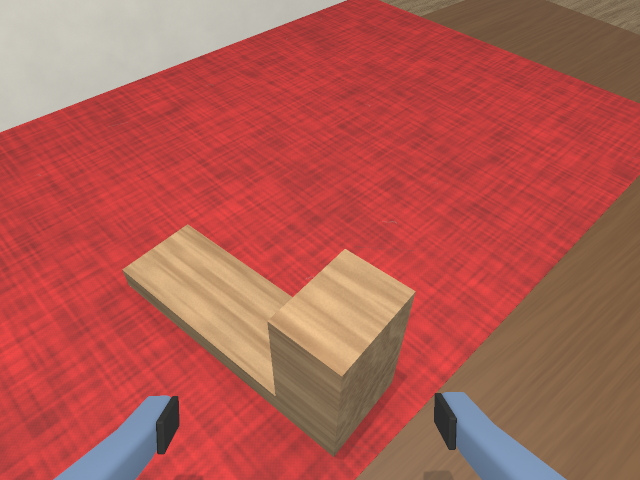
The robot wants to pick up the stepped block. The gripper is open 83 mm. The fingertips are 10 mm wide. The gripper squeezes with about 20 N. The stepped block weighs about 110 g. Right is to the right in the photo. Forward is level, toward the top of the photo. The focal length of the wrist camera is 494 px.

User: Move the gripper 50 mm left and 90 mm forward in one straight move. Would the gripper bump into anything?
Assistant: Yes.

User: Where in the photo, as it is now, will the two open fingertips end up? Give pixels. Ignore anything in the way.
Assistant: (105, 215) and (291, 215)

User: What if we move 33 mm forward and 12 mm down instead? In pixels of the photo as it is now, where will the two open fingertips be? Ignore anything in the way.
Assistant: (201, 342) and (415, 339)

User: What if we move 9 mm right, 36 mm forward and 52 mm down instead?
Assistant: (236, 384) and (419, 381)

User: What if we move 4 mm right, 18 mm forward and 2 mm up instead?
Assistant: (200, 356) and (438, 354)
